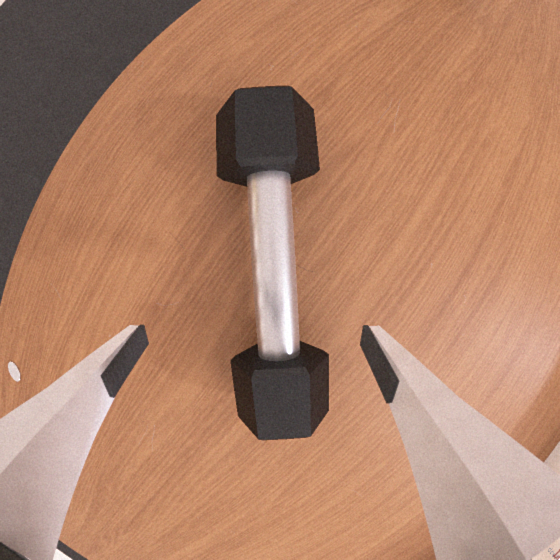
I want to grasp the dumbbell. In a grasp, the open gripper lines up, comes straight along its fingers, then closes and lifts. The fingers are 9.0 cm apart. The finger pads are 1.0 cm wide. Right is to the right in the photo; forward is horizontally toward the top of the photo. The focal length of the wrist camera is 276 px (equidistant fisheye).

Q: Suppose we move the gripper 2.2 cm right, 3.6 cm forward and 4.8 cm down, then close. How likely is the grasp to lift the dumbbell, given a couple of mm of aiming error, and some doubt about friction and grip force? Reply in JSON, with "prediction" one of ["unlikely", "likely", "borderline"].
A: {"prediction": "borderline"}
